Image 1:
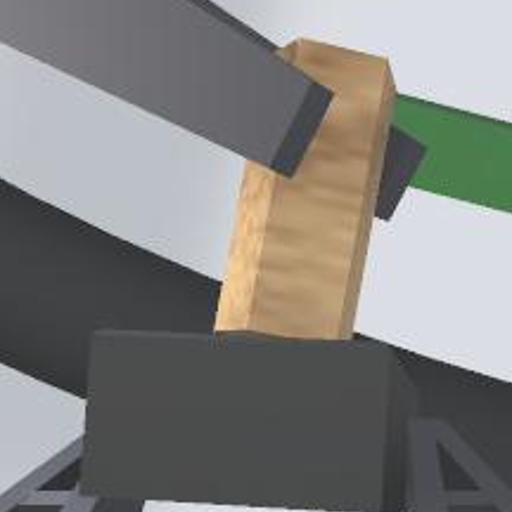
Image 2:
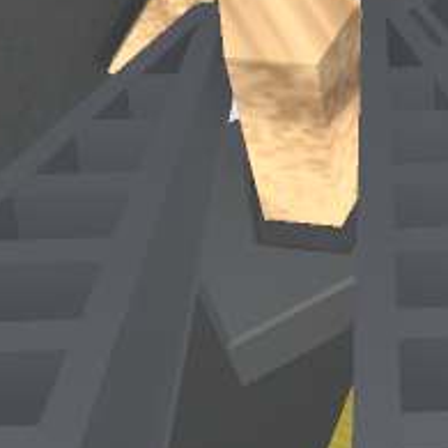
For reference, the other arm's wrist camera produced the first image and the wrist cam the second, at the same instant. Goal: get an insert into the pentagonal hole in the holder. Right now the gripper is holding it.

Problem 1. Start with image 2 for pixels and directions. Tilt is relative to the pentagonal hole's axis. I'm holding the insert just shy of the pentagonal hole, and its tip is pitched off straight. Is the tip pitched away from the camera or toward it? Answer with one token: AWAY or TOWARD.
TOWARD
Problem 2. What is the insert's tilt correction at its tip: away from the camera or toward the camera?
The tip needs 7° away from the camera.
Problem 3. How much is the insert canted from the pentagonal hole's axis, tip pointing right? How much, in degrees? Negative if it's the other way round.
1
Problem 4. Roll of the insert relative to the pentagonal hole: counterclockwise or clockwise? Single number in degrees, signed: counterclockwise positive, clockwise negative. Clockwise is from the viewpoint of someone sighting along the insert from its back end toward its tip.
-1
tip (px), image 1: [284, 342]
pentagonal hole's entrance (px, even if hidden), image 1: [281, 366]
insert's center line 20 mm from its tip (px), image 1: [312, 187]
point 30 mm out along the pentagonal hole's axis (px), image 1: [297, 133]
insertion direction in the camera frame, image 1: [-0.06, 1.00, -0.07]
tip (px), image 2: [312, 176]
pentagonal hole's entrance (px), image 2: [312, 188]
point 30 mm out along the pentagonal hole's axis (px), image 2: [297, 80]
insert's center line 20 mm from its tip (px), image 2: [297, 91]
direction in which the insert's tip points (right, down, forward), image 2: [0.03, 0.67, 0.74]
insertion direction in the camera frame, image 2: [-0.01, 0.58, 0.81]
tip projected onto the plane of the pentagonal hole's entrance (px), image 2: [313, 186]
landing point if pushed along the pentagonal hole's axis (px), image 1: [282, 365]
